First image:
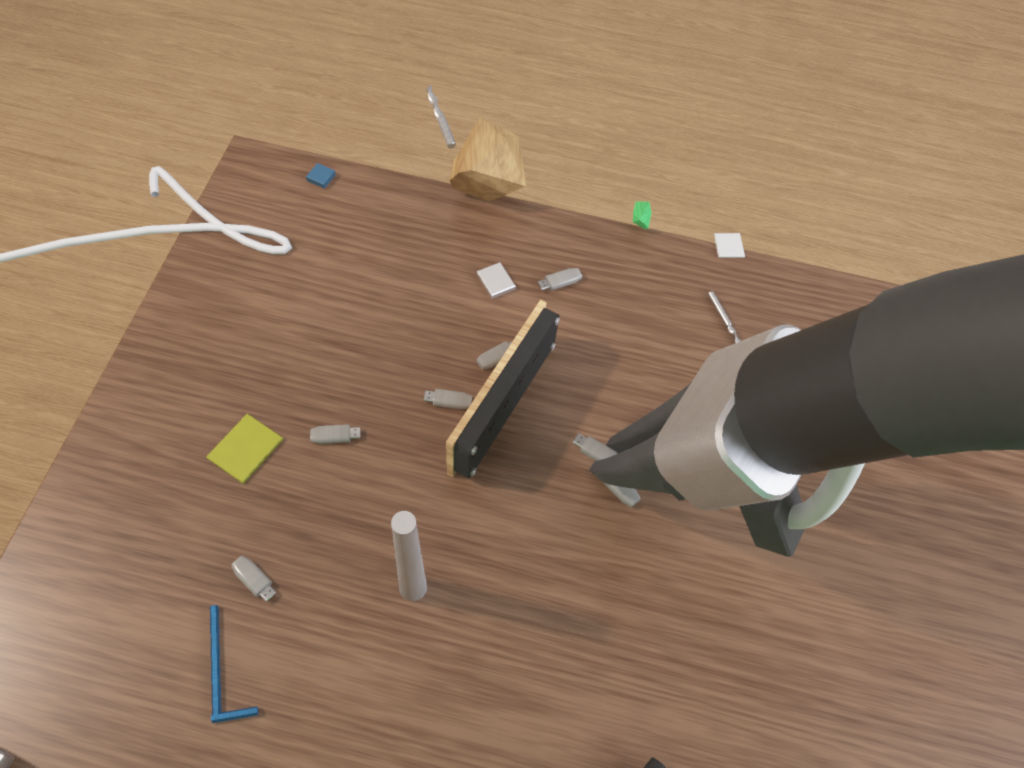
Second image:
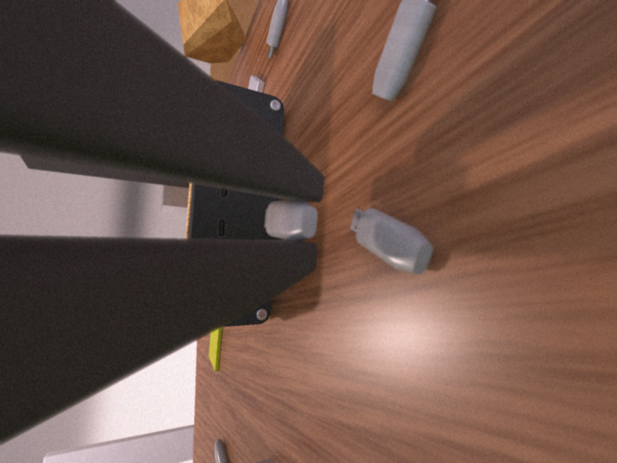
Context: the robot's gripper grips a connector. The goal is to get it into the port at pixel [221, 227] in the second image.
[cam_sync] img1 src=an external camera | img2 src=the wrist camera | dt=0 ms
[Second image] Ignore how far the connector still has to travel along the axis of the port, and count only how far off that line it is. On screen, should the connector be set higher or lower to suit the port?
lower
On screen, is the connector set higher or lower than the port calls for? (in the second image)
higher
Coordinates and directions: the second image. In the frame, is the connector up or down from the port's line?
It's up from the line in the frame.
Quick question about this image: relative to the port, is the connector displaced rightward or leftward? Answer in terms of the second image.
It's displaced rightward.
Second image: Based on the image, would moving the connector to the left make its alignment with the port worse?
No
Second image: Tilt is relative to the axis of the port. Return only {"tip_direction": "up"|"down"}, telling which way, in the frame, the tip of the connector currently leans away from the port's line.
{"tip_direction": "up"}
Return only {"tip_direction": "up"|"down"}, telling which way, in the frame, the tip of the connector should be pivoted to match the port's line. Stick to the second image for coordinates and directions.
{"tip_direction": "down"}
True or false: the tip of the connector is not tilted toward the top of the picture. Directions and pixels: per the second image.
False
